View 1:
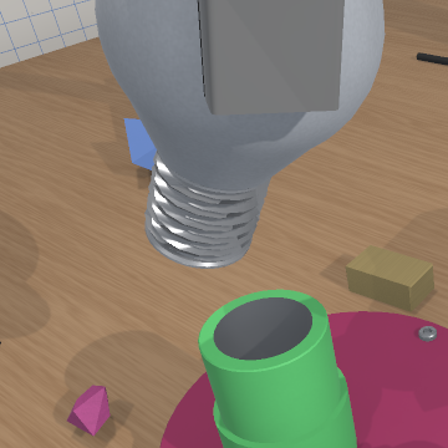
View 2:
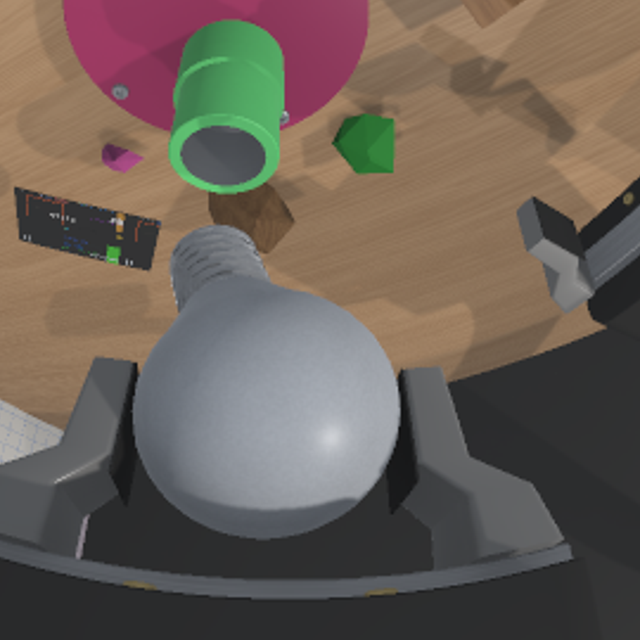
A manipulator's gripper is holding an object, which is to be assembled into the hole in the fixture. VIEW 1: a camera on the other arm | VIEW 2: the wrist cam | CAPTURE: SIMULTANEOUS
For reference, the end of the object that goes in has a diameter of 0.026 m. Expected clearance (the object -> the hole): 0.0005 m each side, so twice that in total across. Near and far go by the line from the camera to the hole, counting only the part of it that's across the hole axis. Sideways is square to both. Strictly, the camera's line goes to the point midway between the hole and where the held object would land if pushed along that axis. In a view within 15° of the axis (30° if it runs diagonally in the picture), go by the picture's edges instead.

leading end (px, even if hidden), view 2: [212, 260]
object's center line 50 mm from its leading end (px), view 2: [256, 386]
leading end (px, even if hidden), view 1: [198, 233]
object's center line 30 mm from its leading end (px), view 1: [220, 136]
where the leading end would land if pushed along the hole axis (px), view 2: [221, 177]
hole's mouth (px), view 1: [263, 327]

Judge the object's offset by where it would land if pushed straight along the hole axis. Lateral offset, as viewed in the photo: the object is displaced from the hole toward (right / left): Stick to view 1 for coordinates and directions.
Left

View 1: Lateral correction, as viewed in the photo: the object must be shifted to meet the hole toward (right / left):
Right

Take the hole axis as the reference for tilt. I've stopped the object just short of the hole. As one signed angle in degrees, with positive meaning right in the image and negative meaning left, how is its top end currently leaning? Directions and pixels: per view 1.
20.3°

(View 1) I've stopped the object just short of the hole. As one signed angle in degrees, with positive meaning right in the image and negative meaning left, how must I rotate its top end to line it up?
-20.3°
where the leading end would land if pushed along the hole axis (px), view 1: [227, 335]
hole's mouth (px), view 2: [223, 157]

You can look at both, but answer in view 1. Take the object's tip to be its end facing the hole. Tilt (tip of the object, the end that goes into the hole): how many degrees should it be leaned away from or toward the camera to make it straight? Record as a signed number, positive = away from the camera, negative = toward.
-16.9°

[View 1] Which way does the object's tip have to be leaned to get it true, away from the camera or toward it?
Toward
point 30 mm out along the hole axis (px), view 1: [240, 234]
